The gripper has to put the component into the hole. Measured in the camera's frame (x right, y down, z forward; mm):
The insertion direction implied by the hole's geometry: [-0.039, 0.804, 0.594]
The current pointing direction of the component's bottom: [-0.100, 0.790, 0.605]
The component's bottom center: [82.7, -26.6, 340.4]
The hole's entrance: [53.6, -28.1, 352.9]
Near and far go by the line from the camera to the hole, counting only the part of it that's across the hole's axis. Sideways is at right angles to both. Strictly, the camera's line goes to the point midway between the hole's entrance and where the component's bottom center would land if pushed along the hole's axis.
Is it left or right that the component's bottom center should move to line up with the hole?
left
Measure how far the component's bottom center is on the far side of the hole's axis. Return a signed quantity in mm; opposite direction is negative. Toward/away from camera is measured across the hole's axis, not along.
-3.4
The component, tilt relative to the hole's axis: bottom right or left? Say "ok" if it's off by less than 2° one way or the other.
left
